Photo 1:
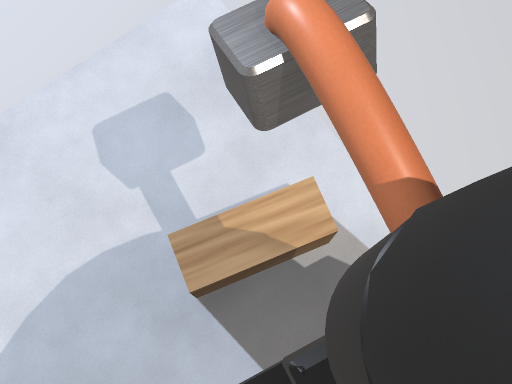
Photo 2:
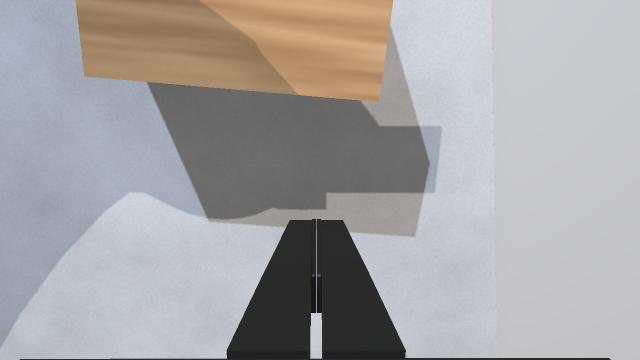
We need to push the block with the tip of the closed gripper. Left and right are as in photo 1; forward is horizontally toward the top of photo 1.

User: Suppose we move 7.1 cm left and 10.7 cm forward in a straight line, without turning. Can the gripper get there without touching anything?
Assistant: No.
